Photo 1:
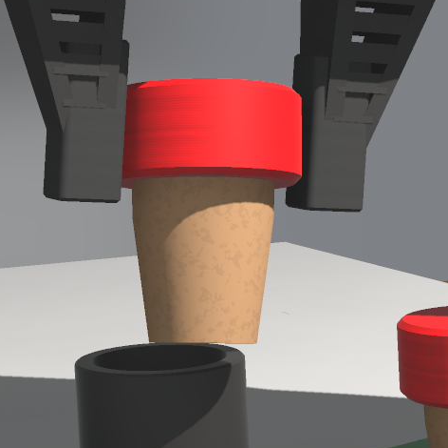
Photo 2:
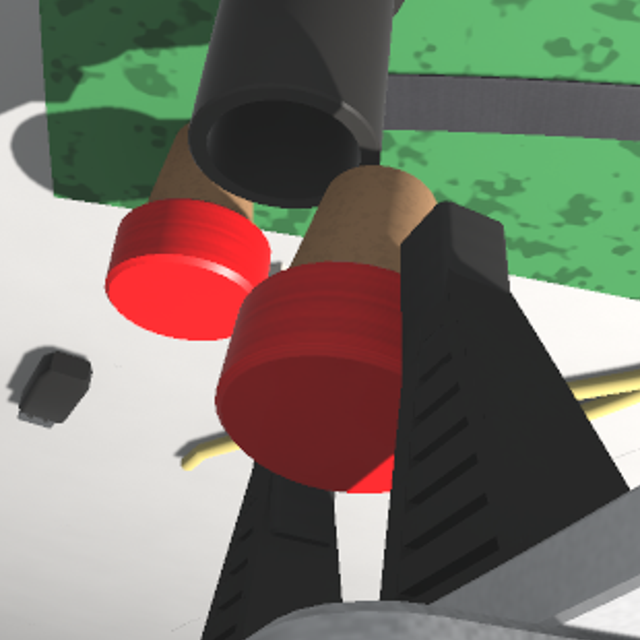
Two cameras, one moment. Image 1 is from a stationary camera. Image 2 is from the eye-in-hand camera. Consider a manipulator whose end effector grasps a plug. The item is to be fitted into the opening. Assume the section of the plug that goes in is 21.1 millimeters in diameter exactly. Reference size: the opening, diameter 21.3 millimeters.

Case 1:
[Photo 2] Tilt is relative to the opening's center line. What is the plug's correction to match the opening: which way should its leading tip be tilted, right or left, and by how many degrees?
Left, 5 degrees
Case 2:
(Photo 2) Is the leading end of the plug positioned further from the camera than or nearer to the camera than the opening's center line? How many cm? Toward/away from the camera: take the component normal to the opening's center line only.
Further, 0.46 cm
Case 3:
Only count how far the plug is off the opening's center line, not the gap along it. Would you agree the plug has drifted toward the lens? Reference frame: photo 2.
No
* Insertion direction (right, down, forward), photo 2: [0.06, -0.89, 0.44]
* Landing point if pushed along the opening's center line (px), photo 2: (382, 184)
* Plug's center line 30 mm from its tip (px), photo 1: (202, 142)
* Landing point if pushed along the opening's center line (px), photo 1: (204, 372)
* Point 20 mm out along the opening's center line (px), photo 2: (264, 273)
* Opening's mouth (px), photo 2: (283, 152)
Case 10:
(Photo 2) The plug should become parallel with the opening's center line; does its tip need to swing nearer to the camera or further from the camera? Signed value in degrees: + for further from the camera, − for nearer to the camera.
-10
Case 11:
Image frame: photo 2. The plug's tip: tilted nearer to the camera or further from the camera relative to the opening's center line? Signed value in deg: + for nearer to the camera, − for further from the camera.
-10
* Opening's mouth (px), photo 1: (159, 357)
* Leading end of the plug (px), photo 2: (380, 209)
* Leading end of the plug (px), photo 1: (202, 342)
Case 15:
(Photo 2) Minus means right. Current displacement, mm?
-14.3 mm
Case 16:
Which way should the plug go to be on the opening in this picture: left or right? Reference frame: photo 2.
left
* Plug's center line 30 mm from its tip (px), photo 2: (347, 379)
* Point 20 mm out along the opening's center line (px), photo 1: (152, 230)
